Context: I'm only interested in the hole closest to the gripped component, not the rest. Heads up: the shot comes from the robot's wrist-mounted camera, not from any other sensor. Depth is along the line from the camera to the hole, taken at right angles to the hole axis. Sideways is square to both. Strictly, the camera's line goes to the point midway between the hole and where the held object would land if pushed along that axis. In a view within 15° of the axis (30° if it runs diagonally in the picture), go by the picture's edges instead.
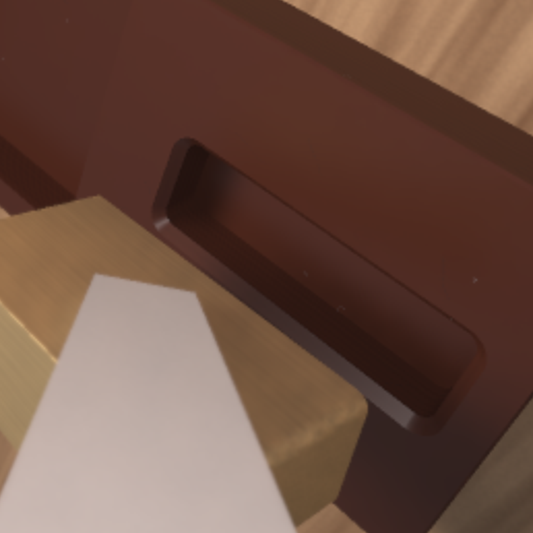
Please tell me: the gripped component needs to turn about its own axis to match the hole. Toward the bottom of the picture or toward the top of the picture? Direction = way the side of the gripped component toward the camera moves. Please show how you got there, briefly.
Across its leading end, its midline runs from (86, 236) to (352, 455)
Matched to the hole, that would run from (92, 213) to (339, 482)
So it's rolled about 10° toward the top of the picture
=> down

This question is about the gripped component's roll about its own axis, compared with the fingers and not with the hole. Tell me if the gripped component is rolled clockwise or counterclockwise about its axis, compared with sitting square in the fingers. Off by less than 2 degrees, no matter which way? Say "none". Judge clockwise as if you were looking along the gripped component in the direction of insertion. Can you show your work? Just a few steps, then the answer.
Across its leading end, its midline runs from (86, 236) to (352, 455)
Square in the fingers, that would run from (86, 236) to (352, 455)
So it's rolled about 0°
=> none

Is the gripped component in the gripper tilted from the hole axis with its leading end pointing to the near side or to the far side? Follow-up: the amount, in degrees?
0 degrees

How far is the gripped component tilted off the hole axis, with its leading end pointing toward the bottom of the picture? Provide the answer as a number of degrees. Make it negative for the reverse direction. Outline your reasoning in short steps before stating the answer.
Leading end at (198, 328)
30 mm back along its center line: (34, 396)
If it were straight, that would be at (57, 436)
The difference has a component of 46.1 px toward the top of the picture
At about 8.34 px/mm, that's 46.1 / 8.34 = 5.5 mm
Its back end leans asin(5.5 / 30) = 11° that way, so its leading end points toward the bottom of the picture
=> 11
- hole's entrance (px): (295, 276)

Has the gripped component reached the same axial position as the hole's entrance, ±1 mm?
no
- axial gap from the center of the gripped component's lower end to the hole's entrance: 24.1 mm
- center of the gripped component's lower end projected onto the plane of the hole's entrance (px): (280, 265)
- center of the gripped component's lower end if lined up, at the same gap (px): (214, 341)
